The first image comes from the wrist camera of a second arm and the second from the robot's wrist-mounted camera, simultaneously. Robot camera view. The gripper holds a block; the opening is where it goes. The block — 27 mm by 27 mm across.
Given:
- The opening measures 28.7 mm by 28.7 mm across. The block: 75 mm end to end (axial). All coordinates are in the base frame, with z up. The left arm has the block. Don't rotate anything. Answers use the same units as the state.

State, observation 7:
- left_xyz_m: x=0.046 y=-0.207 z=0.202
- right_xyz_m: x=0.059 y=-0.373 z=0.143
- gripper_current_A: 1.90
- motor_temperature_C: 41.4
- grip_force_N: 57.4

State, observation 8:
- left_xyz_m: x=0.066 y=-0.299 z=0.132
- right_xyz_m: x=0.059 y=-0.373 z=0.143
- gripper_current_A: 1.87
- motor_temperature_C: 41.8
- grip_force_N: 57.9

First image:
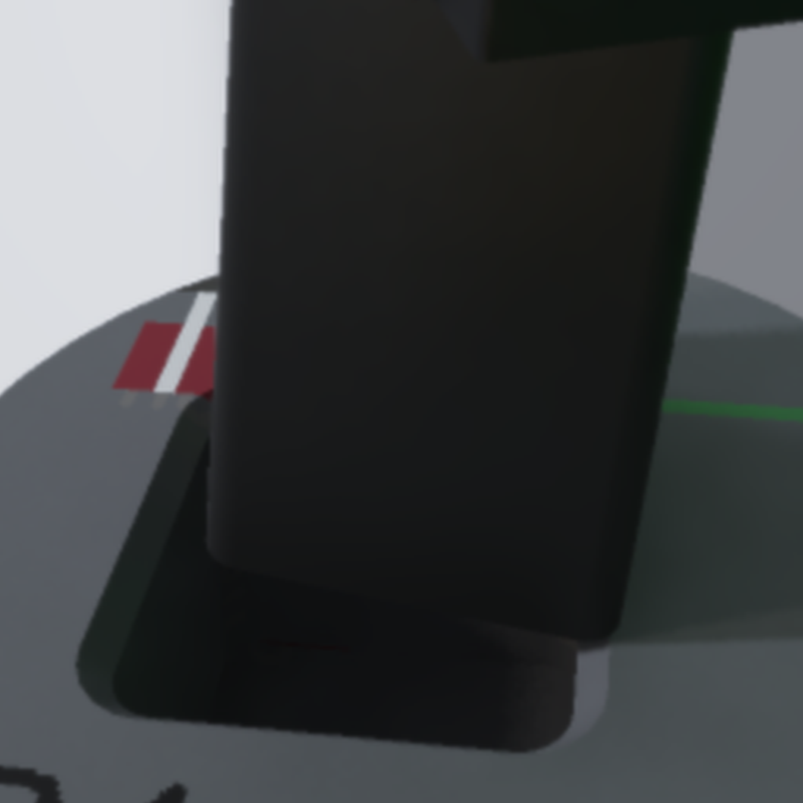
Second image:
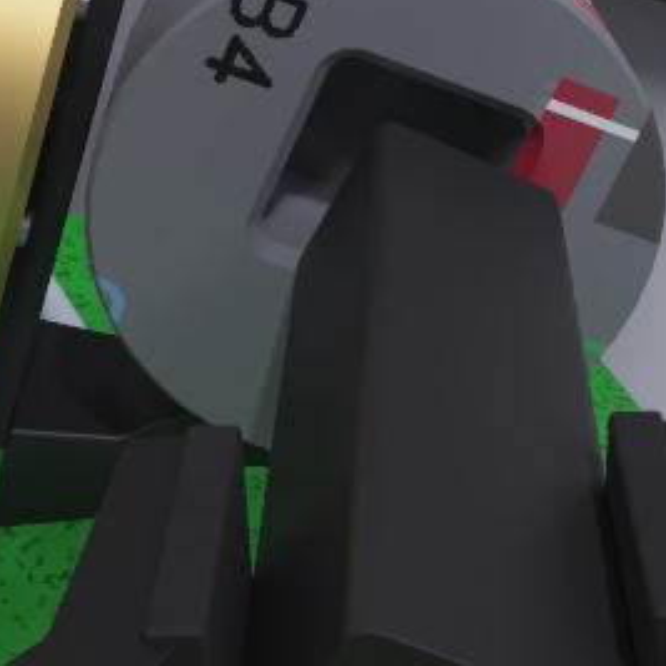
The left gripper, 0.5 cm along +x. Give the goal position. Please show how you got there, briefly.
Now at x=0.066 y=-0.299 z=0.132
Move by x=0.005 y=0.000 z=0.000
x: 0.066 + 0.005 = 0.071
y: -0.299 + 0.000 = -0.299
z: 0.132 + 0.000 = 0.132
Answer: x=0.071 y=-0.299 z=0.132
